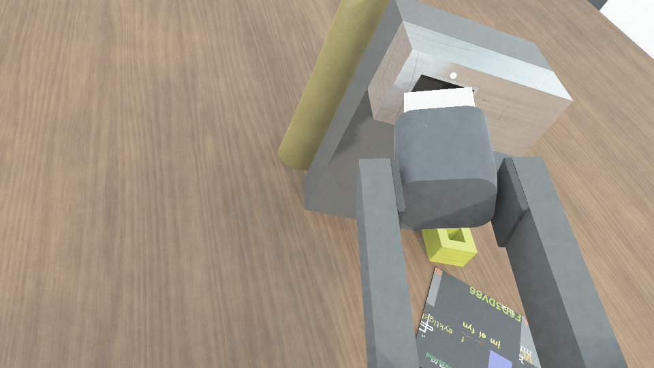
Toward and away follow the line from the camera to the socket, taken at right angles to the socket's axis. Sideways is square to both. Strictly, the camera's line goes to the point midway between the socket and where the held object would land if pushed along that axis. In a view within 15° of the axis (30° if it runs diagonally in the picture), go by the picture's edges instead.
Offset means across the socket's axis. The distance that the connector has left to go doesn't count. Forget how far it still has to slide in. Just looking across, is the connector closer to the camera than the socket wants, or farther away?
closer

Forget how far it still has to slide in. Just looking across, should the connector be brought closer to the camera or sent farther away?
farther away

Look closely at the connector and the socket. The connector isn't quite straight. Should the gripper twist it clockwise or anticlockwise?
clockwise

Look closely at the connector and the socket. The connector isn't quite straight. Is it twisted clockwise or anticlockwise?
anticlockwise

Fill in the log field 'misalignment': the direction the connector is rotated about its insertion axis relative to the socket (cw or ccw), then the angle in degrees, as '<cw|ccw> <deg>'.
ccw 31

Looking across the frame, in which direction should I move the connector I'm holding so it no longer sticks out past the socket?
To the right.

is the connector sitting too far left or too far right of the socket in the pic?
too far left

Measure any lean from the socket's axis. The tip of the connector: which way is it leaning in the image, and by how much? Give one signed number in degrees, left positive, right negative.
-9°
